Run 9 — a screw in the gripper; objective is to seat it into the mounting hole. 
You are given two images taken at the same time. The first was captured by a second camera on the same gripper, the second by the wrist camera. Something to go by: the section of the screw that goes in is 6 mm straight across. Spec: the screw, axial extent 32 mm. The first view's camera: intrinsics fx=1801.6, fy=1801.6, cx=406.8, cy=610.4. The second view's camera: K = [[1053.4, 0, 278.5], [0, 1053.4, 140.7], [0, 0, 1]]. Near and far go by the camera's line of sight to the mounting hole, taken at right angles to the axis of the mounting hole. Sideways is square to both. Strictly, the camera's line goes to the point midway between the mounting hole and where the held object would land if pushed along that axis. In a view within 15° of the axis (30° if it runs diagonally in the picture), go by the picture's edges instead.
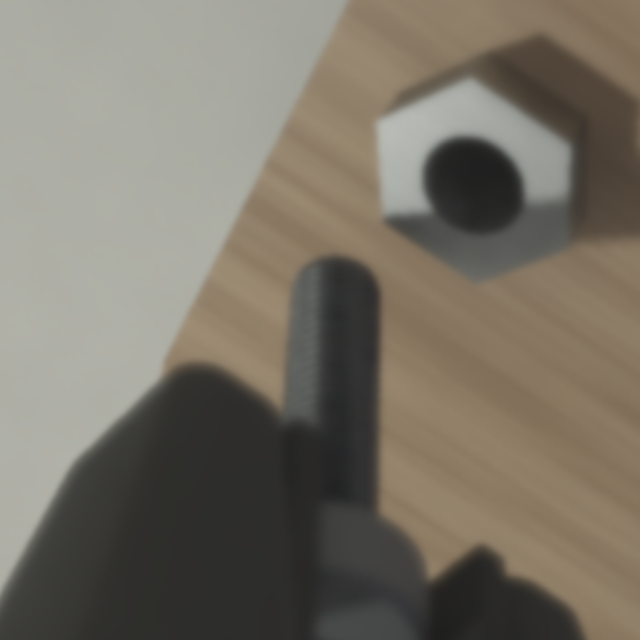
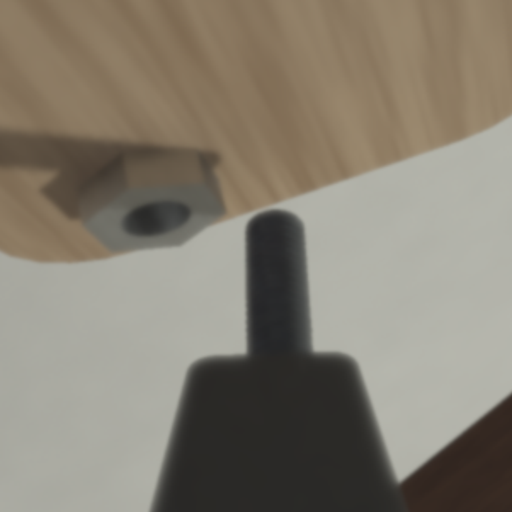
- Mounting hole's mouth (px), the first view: x=473, y=185
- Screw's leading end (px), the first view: x=336, y=290
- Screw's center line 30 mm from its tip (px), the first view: x=323, y=619
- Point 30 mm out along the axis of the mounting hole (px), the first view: x=290, y=466
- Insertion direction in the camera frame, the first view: [0.34, -0.64, 0.69]
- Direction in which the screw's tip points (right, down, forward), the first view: [0.00, -0.71, 0.70]
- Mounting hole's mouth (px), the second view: x=156, y=219
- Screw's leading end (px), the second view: x=274, y=228
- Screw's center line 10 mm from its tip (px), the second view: x=278, y=309
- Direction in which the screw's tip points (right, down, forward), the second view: [-0.03, -0.67, 0.74]
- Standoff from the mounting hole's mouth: 3.2 mm
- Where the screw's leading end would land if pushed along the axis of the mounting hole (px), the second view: x=267, y=200
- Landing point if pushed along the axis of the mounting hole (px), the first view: x=353, y=265

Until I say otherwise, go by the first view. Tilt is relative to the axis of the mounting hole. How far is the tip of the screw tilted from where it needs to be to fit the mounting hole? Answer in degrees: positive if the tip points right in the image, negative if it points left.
-19°

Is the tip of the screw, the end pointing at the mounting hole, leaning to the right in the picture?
No

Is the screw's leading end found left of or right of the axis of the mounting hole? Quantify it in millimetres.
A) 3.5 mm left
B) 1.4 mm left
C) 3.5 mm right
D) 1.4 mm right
A

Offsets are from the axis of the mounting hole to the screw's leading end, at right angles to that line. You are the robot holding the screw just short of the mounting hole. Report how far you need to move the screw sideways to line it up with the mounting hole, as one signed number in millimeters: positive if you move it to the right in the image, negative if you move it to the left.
+3.5 mm

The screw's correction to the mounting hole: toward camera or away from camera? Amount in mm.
Toward camera, 10.6 mm.

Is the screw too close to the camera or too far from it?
Too far

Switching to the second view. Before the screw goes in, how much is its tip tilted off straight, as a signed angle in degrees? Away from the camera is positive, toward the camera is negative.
+17°
